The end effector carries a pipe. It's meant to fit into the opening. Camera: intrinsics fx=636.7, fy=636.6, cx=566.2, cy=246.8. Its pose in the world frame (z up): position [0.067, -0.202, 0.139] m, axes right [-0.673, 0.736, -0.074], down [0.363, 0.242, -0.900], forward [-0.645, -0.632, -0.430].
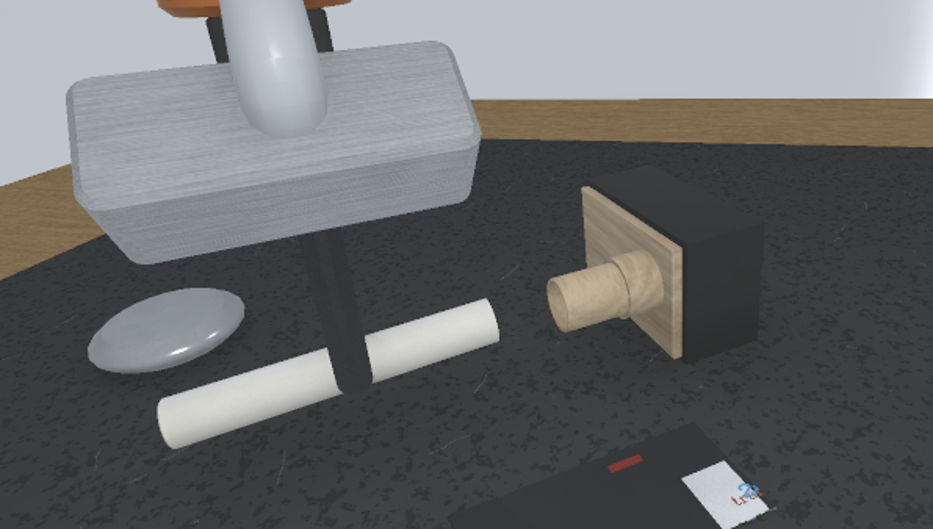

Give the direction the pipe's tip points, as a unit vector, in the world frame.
[-0.91, 0.42, 0.05]
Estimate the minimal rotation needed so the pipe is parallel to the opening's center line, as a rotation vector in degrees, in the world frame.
[-1, -2, 1]
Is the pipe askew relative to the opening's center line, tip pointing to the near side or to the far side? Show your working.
If it were straight, the pipe would be seen about 78° from end-on
It's seen about 81° from end-on
Its back end leans 81 - 78 = 3° to the far side, so its tip points to the near side
=> near side
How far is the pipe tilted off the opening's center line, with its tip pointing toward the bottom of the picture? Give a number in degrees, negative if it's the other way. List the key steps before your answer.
Tip at (491, 319)
50 mm back along its center line: (377, 356)
If it were straight, that would be at (376, 353)
The difference has a component of 3.7 px toward the bottom of the picture
At about 2.42 px/mm, that's 3.7 / 2.42 = 1.5 mm
Its back end leans asin(1.5 / 50) = 2° that way, so its tip points toward the top of the picture
=> -2
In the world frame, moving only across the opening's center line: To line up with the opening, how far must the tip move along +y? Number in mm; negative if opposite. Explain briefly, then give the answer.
Move toward the bottom of the picture ≈ 2.1 mm, along [0.21, 0.49, -0.85]
Move to the far side ≈ -9.0 mm, along [-0.34, -0.78, -0.53]
y: 2.1 × 0.49 + -9.0 × -0.78 = 8.0 mm
=> 8.0
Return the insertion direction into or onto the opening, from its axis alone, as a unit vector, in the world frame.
[-0.92, 0.40, 0.00]
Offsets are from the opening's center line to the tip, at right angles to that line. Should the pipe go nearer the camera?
Yes
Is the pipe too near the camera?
No
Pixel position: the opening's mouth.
(557, 305)
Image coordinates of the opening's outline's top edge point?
(550, 281)
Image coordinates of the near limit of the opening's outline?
(565, 303)
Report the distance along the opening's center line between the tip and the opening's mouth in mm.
28.0 mm
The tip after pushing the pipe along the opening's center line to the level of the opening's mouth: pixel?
(550, 302)
